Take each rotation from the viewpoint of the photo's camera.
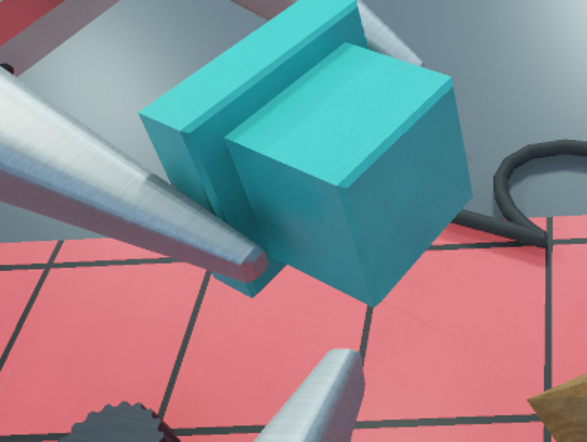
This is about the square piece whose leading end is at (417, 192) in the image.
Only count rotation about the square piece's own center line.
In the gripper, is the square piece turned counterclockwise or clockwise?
Clockwise
